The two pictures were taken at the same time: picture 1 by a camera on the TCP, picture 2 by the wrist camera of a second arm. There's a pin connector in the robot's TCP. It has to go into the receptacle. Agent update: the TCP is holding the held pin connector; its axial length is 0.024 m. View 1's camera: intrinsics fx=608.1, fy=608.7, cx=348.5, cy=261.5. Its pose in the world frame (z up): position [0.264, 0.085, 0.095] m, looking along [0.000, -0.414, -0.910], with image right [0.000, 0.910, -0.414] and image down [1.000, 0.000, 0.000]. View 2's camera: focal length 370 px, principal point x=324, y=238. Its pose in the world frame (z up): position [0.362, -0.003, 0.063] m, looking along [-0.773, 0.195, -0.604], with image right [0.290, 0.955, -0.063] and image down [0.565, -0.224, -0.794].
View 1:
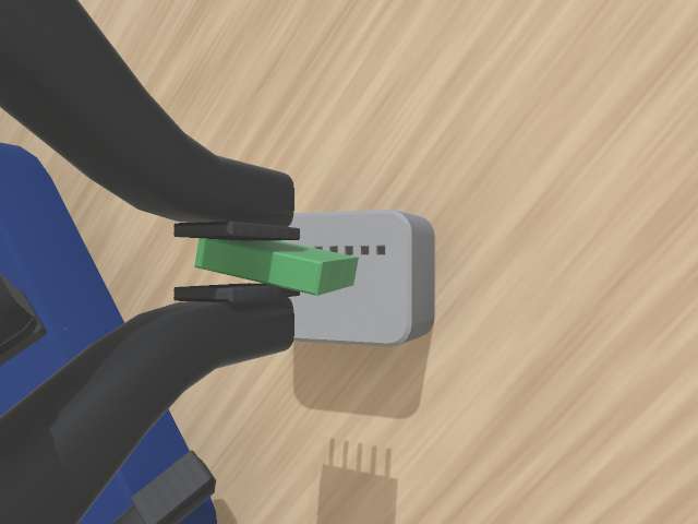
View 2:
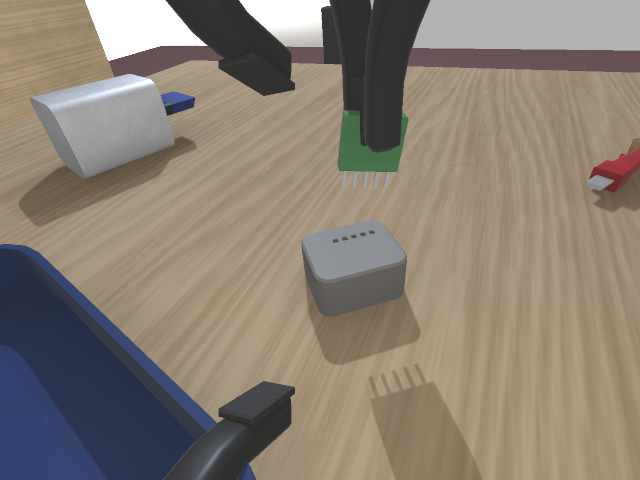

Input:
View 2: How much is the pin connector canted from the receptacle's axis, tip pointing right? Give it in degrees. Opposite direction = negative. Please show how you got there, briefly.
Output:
Tip at x=364, y=186
10 mm back along its center line: x=368, y=158
If it were straight, that would be at x=364, y=158
The difference has a component of 4.4 px right
At about 3.24 px/mm, that's 4.4 / 3.24 = 1.4 mm
Its rear end leans asin(1.4 / 10) = 8° that way, so its tip points left
Final answer: -8

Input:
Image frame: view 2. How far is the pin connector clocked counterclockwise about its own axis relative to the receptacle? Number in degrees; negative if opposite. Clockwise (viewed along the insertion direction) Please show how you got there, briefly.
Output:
Across its tip, its midline runs from x=341, y=186 to x=386, y=186
Matched to the receptacle, that would run from x=342, y=188 to x=385, y=184
So it's rolled about 12° clockwise
Final answer: -12

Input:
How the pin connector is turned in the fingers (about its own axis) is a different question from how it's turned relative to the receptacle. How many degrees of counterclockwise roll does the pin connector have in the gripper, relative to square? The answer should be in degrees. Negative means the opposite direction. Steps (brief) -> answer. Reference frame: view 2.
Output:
Across its tip, its midline runs from x=341, y=186 to x=386, y=186
Square in the fingers, that would run from x=342, y=188 to x=385, y=184
So it's rolled about 12° clockwise
Final answer: -12
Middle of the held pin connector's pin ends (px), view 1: x=316, y=258
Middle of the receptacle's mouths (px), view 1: x=348, y=250
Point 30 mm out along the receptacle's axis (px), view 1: x=270, y=247
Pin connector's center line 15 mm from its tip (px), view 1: x=281, y=261
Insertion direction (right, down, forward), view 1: [0.41, 0.00, 0.91]
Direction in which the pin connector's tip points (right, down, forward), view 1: [0.29, -0.04, 0.95]
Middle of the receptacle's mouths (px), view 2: x=353, y=236
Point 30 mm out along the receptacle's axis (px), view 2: x=352, y=159
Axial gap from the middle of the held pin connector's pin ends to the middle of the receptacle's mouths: 20.6 mm
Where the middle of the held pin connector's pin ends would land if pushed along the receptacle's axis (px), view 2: x=364, y=236
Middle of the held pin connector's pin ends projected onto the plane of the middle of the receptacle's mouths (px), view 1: x=363, y=258

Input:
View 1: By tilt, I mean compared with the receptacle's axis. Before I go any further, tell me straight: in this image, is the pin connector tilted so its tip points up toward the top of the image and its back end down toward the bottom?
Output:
Yes

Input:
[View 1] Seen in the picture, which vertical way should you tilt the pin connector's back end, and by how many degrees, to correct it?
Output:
Up, 2°
